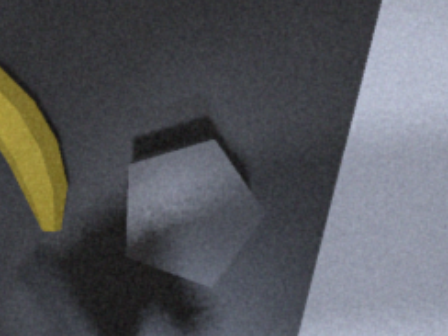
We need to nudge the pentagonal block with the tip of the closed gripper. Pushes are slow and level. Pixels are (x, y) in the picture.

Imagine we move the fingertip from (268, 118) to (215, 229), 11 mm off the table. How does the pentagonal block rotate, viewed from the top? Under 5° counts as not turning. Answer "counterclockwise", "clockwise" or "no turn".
clockwise
